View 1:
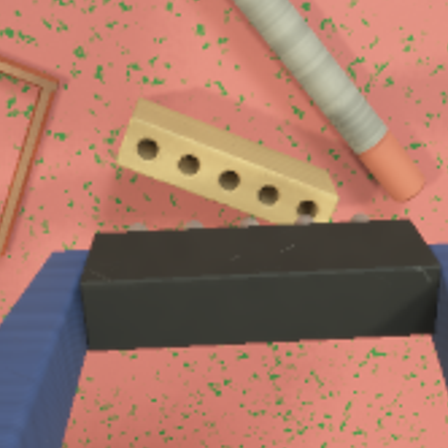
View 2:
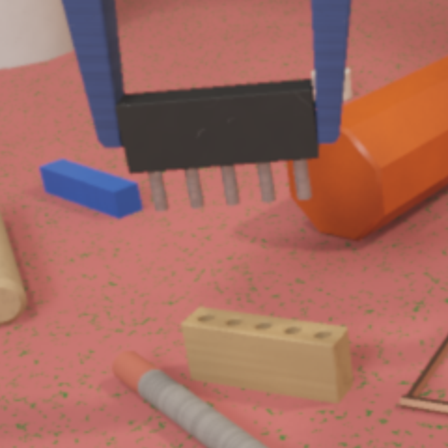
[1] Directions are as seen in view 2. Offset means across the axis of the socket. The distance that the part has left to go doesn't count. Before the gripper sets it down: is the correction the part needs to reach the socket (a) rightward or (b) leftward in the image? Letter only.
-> a

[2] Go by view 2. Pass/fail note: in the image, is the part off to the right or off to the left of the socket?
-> Off to the left

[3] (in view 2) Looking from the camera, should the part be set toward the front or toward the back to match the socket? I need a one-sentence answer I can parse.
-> It should be set toward the back.

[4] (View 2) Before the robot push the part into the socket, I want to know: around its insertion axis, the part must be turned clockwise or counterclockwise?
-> Clockwise
